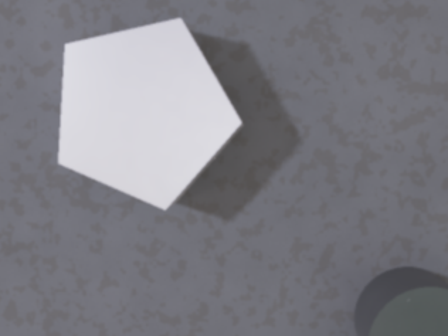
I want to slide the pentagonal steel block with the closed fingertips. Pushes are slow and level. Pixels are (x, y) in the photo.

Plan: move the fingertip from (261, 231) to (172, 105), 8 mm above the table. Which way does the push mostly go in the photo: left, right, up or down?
up

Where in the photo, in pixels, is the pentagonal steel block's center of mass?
(148, 114)

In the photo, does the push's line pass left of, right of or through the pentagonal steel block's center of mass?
Right of it

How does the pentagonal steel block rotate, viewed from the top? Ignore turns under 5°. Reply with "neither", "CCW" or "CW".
CCW
